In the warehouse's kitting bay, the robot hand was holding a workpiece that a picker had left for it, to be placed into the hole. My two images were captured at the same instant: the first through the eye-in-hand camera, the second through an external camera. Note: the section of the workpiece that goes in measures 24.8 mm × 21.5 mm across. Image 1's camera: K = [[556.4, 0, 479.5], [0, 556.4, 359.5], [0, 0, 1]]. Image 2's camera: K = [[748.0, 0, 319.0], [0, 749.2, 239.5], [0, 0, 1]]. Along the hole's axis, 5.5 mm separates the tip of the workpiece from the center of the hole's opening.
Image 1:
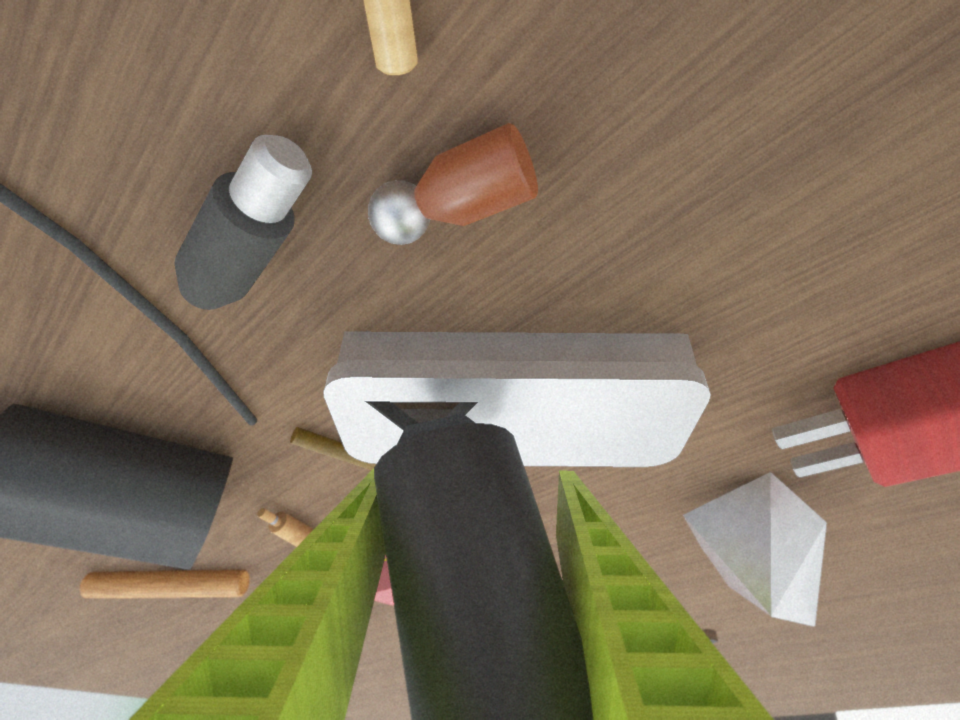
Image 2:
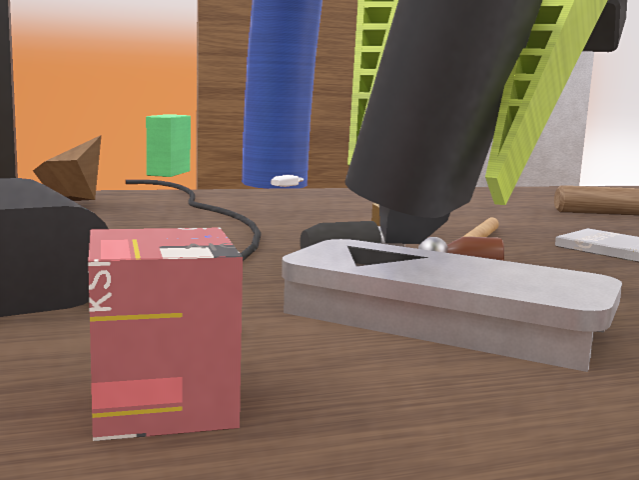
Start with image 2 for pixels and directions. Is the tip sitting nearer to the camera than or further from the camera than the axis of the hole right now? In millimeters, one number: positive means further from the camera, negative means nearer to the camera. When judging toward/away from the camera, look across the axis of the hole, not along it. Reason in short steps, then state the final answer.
Image 2: tip at (395, 238), hole at (377, 256)
Image 1: tip at (435, 428), hole at (424, 419)
Let g be the gap along the axis, d the offset away from image 2's camera, and s the offset to the right in image 2
s ≈ 5.2 mm
In image 2 it looks 6.0 mm out along the axis: 0.97 g + 0.22 d = 6.0
In image 1 it looks 1.9 mm out along the axis: 0.85 g - 0.46 d - 0.26 s = 1.9
Solving: g = 5.5 mm, d = 3.1 mm
So: 3.1
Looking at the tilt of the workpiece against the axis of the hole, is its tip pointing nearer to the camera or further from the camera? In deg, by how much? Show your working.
If it were straight, the workpiece would be seen about 79° from end-on
It's seen about 72° from end-on
Its back end leans 79 - 72 = 7° nearer to the camera, so its tip points further from the camera
So: further, 7°
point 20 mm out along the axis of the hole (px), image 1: (417, 489)
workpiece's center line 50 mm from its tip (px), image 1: (486, 641)
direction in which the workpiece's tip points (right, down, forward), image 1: [-0.25, -0.77, 0.58]
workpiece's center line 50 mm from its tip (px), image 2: (445, 84)
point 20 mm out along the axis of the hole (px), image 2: (381, 193)
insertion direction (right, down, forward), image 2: [-0.04, 0.98, 0.21]
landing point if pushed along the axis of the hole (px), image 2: (394, 255)
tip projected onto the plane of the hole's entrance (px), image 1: (437, 409)
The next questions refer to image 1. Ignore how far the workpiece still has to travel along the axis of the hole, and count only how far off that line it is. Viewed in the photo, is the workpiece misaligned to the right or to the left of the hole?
Right
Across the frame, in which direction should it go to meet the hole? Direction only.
left
